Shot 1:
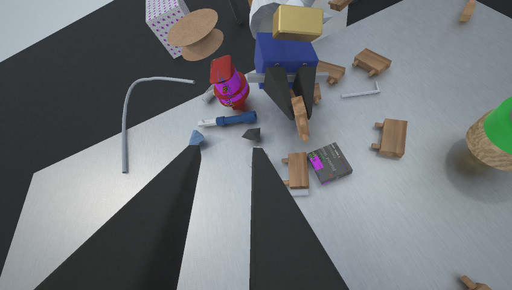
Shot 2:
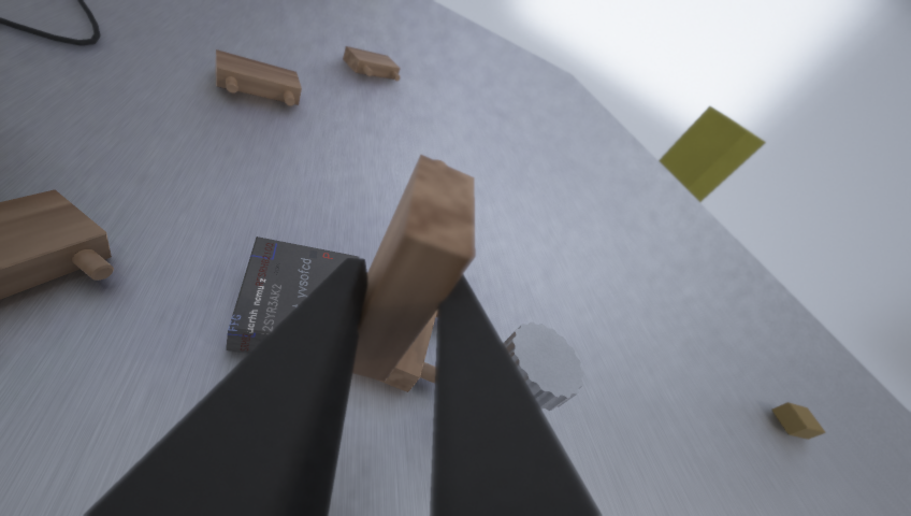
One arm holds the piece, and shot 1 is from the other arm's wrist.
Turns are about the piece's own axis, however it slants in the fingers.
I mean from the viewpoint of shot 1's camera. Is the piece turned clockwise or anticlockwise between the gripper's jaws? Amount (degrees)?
anticlockwise, 22°
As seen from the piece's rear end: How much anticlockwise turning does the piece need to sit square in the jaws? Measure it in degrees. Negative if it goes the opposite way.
22
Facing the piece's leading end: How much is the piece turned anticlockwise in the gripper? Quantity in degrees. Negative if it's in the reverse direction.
22
